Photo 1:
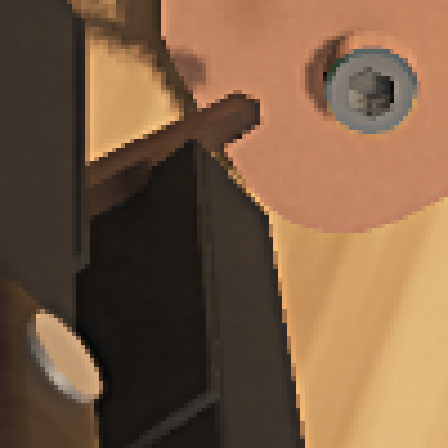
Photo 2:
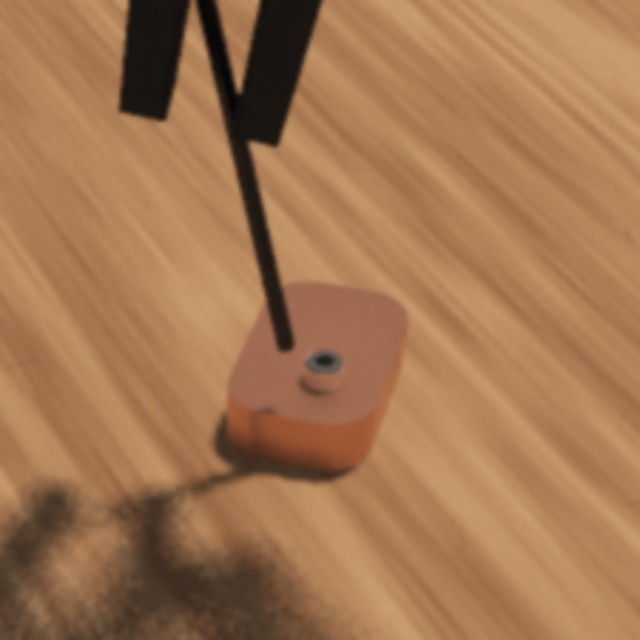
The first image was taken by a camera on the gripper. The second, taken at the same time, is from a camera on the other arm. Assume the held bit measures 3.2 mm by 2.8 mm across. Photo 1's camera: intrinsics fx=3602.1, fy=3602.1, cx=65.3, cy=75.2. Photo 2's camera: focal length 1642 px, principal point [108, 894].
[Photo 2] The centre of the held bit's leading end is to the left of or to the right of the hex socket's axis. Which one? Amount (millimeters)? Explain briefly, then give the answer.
Tip at [286, 348], hex socket at [324, 360]
Gap along the axis ≈ 6.4 mm
Pushed straight in, it lands at [284, 380]
Its miss has a component of 38.0 px to the left
Scale that way ≈ 5.93 px/mm
Offset = 38.0 / 5.93 = 6.4 mm
Answer: 6.4 mm left
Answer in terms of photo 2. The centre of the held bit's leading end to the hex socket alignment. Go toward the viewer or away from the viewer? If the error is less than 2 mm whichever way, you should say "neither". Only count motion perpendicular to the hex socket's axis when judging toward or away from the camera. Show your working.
Photo 2: tip at [286, 348], hex socket at [324, 360]
Photo 1: tip at [240, 113], hex socket at [371, 94]
Let g be the gap along the axis, d the offset away from photo 2's camera, and s the offset to the right in photo 2
s ≈ -6.4 mm
In photo 2 it looks 1.6 mm out along the axis: 0.81 g + 0.58 d + 0.01 s = 1.6
In photo 1 it looks 1.4 mm out along the axis: 0.32 g - 0.62 d + 0.71 s = 1.4
Solving: g = 6.5 mm, d = -6.2 mm
Answer: Away
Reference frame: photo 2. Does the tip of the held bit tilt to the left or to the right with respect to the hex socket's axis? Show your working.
Tip at [286, 348]
50 mm back along its center line: [215, 43]
If it were straight, that would be at [309, 43]
The difference has a component of 94.1 px to the left
At about 7.04 px/mm, that's 94.1 / 7.04 = 13.4 mm
Its tail end leans asin(13.4 / 50) = 16° that way, so its tip points to the right
Answer: Right
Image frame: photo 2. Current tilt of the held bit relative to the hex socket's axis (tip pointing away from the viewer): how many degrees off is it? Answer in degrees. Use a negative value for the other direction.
-4
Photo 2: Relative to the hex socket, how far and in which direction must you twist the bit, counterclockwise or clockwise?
Twist it 9° clockwise.
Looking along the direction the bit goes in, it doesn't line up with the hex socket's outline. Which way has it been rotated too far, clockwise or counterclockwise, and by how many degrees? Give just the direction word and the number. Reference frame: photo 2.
counterclockwise 9
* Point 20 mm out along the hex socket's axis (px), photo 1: [370, 193]
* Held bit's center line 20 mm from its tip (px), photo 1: [188, 140]
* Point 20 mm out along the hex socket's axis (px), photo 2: [334, 254]
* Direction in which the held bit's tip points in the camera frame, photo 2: [0.28, 0.64, 0.71]
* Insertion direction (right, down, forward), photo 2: [0.03, 0.59, 0.81]
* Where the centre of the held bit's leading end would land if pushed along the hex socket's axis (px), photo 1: [244, 83]
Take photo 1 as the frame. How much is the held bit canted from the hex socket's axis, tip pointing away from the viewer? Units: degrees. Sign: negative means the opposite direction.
14
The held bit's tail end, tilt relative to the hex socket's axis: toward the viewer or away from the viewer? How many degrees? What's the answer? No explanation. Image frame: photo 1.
14 degrees toward
